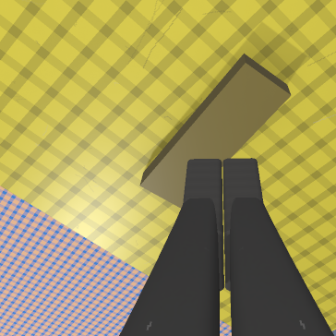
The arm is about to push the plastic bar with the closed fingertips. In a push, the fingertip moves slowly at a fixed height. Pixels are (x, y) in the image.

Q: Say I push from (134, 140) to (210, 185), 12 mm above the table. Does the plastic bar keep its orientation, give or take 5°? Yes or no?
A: No
